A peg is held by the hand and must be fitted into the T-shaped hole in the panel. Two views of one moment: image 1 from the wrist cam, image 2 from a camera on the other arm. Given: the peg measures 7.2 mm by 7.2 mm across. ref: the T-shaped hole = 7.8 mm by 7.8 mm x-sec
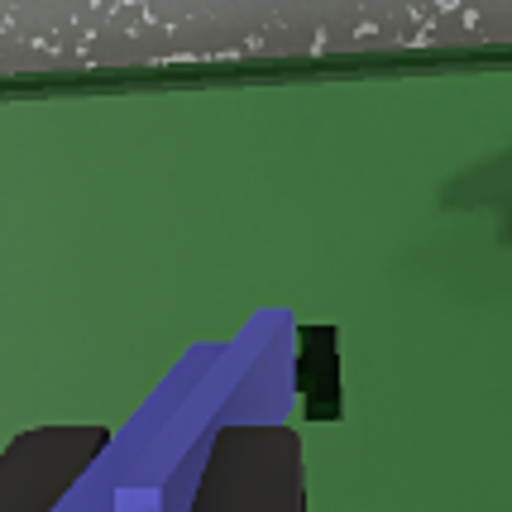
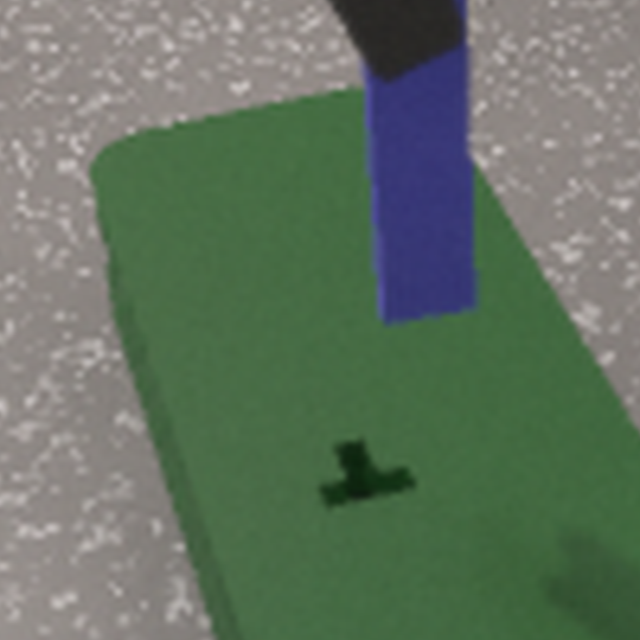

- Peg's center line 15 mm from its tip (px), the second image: (411, 122)
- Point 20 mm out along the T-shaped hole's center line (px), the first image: (242, 449)
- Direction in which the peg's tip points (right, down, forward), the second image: [0.11, 0.74, 0.66]
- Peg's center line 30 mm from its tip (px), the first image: (146, 486)
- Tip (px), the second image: (420, 291)
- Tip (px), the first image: (244, 356)
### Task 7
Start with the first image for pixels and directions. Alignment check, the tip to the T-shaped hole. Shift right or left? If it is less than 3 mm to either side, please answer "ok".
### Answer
ok
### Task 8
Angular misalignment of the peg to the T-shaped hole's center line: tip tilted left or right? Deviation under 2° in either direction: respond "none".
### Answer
none
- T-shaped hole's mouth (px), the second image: (359, 469)
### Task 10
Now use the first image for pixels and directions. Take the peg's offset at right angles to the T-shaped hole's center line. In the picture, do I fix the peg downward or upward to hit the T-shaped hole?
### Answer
Fix it downward in the picture.
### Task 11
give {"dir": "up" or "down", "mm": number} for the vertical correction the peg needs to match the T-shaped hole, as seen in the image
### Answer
{"dir": "down", "mm": 5.9}
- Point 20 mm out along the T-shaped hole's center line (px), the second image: (344, 269)
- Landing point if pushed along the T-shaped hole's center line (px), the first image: (284, 302)
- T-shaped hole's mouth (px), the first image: (291, 374)
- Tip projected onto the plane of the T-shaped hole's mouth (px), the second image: (427, 454)
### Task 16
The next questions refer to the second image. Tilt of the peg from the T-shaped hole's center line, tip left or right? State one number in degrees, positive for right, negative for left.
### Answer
0
